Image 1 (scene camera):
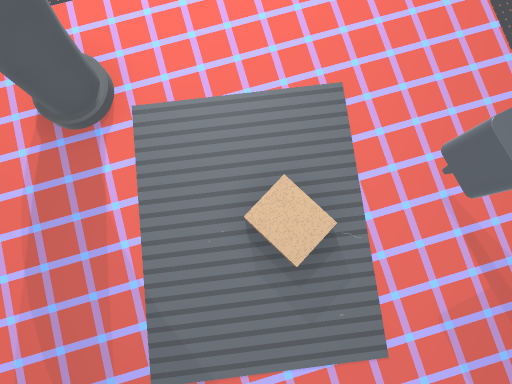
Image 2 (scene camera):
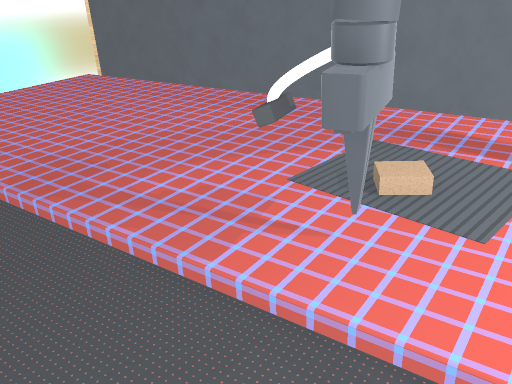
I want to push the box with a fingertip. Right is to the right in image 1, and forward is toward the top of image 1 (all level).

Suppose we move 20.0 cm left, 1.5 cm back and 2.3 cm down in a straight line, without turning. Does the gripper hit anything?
Yes
